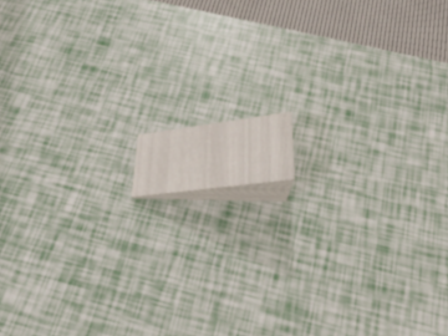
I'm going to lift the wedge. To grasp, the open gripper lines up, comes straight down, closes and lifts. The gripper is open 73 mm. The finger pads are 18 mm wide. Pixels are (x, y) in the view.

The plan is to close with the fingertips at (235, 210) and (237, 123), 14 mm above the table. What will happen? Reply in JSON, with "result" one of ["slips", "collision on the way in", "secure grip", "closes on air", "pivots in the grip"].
{"result": "secure grip"}
